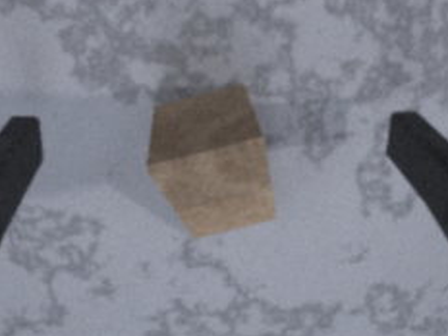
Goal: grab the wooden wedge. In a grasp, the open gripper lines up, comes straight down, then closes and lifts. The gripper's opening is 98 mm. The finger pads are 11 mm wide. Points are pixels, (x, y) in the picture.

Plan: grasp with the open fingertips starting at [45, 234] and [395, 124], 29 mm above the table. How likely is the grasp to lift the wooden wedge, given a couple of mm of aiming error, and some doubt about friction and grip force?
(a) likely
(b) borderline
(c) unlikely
b
